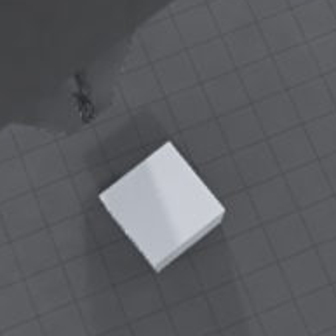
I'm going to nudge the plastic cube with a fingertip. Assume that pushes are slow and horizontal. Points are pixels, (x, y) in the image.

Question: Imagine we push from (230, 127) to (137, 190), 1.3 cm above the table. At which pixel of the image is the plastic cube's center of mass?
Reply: (162, 209)

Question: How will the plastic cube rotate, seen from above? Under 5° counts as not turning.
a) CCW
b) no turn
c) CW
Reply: a
